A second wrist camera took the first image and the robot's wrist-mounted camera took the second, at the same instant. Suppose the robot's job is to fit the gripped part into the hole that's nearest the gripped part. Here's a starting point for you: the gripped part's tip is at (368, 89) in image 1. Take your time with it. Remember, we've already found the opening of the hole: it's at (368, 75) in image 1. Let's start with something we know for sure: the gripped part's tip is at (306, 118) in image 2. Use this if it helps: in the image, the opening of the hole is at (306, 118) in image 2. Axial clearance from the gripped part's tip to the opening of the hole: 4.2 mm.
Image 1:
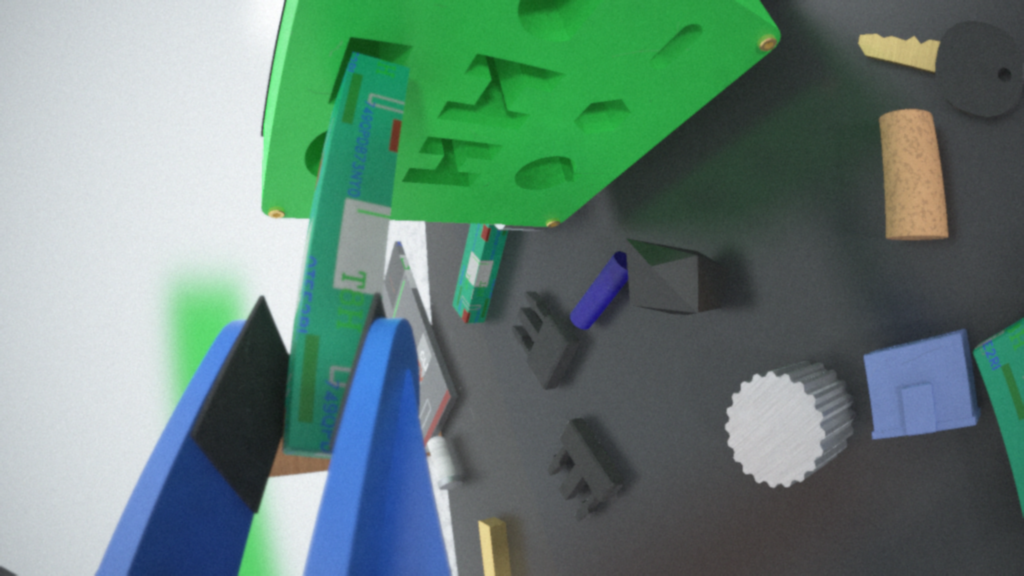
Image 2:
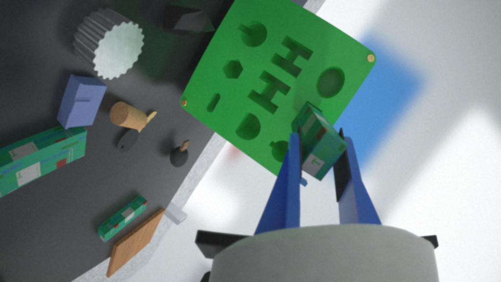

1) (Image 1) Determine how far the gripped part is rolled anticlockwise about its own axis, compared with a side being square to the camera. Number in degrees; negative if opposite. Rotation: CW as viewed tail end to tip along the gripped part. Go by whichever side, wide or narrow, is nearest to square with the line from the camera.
-7

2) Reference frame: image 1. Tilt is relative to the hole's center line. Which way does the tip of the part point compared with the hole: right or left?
Right

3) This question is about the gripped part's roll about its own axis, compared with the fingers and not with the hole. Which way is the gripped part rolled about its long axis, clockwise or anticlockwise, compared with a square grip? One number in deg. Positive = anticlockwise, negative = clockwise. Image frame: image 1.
-30

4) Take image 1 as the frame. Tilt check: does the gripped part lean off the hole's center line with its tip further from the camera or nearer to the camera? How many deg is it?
further, 2°
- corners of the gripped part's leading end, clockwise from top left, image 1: (355, 52), (406, 67), (380, 120), (335, 109)
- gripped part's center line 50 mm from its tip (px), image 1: (336, 289)
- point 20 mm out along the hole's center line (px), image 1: (373, 142)
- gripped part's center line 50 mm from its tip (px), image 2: (314, 137)
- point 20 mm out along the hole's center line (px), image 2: (304, 121)
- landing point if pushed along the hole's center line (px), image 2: (306, 117)
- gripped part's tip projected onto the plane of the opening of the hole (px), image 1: (368, 76)
